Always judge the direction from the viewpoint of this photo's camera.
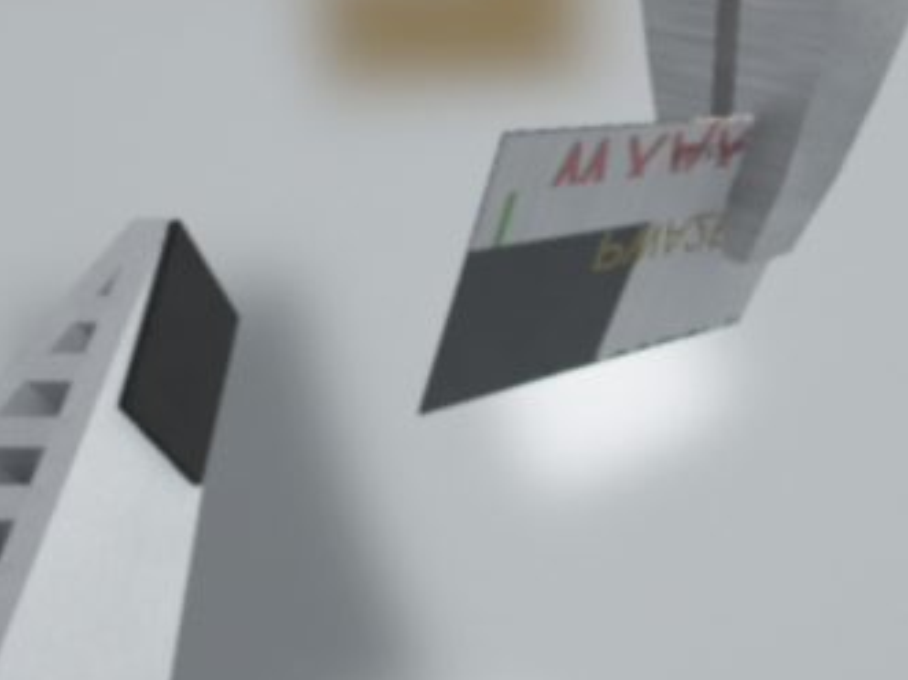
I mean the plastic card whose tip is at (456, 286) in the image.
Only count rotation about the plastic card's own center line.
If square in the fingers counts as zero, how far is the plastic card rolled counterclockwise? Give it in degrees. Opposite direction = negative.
-19
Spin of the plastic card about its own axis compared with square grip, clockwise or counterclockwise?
Clockwise
